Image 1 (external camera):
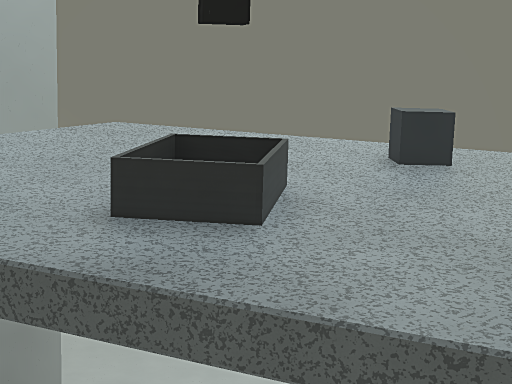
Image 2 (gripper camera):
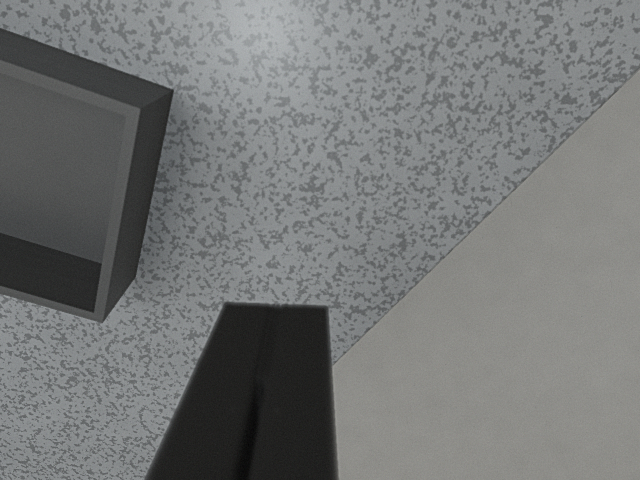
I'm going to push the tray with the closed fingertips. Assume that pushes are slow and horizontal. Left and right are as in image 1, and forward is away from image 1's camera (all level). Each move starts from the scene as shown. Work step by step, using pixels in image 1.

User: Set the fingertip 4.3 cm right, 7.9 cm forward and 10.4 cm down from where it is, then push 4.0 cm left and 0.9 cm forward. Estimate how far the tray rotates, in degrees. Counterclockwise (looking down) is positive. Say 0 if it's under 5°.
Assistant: Center of mass: (210, 181)
Path: (295, 204) to (231, 200)
Looking along the push, its line passes 4.5 cm left of the center of mass.
Pushing on the left turns it clockwise.
Answer: -18

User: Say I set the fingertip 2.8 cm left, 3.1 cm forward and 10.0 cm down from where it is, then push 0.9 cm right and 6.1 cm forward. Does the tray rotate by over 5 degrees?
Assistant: Center of mass: (210, 181)
Path: (170, 210) to (194, 191)
Looking along the push, its line passes 0.1 cm left of the center of mass.
That leaves almost no lever to turn it.
Answer: No
